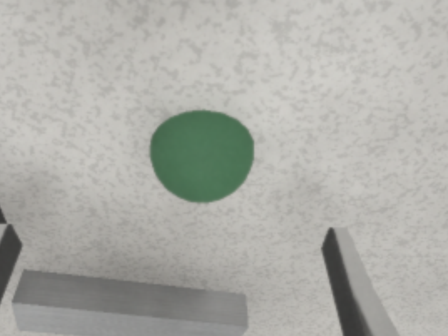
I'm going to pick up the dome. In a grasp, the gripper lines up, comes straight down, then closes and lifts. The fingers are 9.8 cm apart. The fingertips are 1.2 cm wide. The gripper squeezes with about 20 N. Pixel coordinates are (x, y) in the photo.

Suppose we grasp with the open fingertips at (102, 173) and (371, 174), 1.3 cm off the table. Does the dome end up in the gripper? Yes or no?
No
